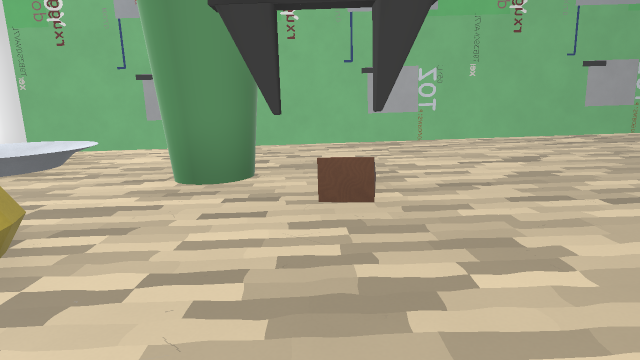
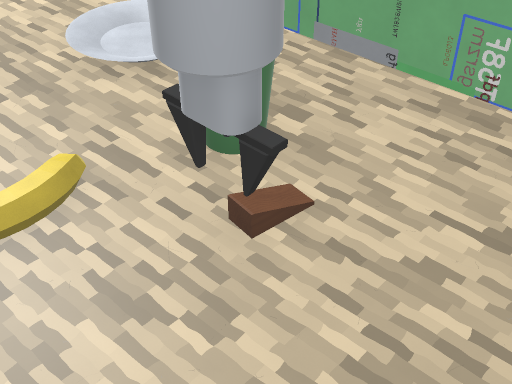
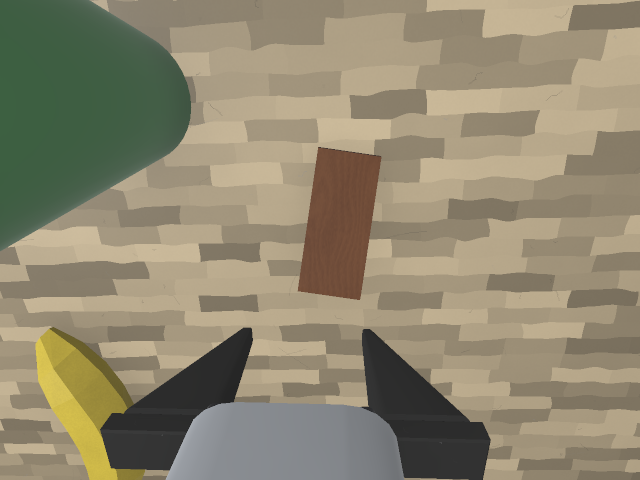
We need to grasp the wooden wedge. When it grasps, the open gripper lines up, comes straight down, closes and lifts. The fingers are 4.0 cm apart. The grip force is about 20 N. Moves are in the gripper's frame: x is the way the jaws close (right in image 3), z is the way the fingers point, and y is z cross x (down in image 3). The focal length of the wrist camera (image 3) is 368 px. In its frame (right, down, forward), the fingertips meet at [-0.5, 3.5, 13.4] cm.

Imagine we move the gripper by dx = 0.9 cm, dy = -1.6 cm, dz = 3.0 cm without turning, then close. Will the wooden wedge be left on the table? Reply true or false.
false

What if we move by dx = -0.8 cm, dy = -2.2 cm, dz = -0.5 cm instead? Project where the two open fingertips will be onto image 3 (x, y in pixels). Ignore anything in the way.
[221, 288] and [341, 289]

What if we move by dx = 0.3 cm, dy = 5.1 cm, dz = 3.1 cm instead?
[278, 385] and [359, 386]

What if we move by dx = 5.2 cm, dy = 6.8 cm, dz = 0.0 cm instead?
[384, 472] and [480, 475]

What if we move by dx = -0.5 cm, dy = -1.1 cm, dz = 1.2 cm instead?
[244, 292] and [348, 294]

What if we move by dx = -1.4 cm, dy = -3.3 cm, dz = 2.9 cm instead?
[227, 224] and [325, 225]
